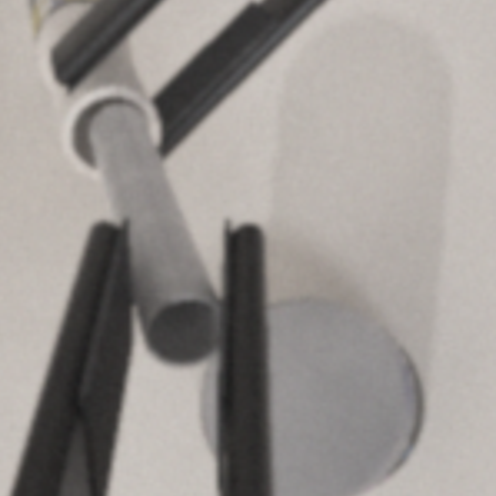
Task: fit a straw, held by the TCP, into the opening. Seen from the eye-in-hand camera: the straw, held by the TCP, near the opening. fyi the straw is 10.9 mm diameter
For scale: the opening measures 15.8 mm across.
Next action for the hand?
It's lined up and straight, so guide it straight in.
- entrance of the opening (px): (111, 134)
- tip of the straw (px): (118, 131)
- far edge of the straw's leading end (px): (127, 156)
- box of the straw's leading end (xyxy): [90, 104, 146, 157]
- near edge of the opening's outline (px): (99, 98)
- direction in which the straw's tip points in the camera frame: [-0.24, -0.29, 0.93]
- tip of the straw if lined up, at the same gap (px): (113, 139)
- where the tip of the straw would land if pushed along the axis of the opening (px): (117, 126)
